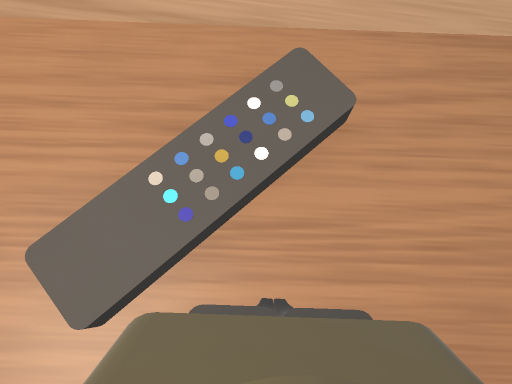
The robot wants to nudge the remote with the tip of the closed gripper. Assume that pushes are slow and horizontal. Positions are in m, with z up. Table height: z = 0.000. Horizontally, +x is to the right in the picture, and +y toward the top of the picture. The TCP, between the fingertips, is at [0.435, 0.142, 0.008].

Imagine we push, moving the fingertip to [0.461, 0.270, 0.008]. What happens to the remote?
It slides, and turns counterclockwise by about 15° (seen from above).

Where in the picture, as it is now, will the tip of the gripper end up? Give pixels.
[314, 75]

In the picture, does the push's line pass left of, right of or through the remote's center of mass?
Right of it
